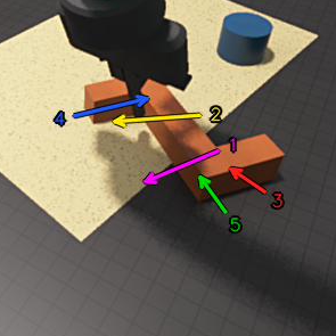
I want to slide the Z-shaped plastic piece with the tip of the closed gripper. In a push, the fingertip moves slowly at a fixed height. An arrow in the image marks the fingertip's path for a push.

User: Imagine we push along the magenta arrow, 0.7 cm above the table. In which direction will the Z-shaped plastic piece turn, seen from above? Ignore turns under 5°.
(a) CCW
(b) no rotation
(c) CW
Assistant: c
